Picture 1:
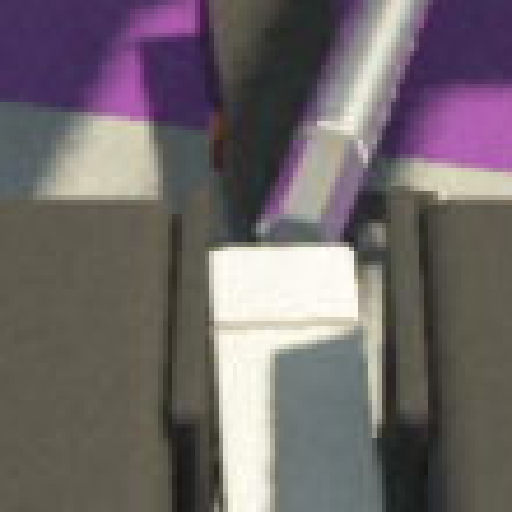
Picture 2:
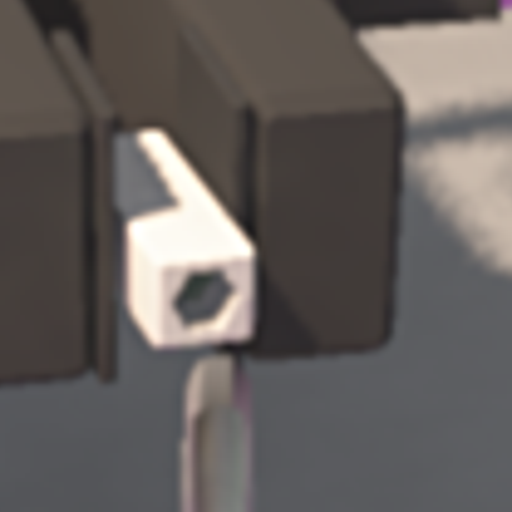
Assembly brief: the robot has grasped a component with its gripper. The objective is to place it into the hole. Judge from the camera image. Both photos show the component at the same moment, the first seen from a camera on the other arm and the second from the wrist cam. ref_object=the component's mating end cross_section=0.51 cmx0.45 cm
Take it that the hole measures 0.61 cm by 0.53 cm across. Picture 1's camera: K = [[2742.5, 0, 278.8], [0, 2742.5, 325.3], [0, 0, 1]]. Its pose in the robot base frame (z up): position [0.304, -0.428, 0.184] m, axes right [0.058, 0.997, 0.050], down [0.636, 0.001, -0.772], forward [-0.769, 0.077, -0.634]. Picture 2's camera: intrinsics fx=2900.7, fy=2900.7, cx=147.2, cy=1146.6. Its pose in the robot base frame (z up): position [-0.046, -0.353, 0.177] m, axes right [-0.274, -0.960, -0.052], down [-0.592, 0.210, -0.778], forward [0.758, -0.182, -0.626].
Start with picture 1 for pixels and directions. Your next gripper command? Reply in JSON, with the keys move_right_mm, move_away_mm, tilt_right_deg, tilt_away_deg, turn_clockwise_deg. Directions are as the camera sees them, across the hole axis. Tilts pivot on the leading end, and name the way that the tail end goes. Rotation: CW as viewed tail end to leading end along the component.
{"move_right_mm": -1.3, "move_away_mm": -3.0, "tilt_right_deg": -17, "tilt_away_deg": -1, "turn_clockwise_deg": 8}
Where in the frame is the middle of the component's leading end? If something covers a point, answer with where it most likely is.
[294, 244]
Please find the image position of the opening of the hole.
[278, 296]
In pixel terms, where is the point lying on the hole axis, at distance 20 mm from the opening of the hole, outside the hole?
[260, 111]
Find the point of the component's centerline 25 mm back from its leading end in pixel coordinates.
[377, 36]
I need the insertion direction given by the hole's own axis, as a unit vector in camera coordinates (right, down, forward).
[0.06, 0.62, -0.79]
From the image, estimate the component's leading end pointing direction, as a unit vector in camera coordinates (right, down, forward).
[-0.24, 0.61, -0.76]
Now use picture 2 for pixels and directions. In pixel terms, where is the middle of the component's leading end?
[219, 381]
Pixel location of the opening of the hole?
[205, 300]
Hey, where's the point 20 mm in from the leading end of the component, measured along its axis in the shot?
[218, 493]
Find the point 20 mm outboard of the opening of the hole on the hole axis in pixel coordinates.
[279, 402]
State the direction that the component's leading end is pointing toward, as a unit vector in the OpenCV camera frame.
[0.02, -0.63, 0.78]
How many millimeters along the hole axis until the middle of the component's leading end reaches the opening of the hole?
9.2 mm
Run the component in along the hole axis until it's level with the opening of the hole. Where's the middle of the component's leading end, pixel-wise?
[186, 336]
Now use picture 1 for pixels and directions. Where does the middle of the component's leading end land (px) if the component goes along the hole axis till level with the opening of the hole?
[304, 333]
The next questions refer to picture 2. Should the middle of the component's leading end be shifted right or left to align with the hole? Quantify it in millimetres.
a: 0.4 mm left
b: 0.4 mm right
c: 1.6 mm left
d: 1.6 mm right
d
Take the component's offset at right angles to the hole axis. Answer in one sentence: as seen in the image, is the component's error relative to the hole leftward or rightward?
Its error is leftward.
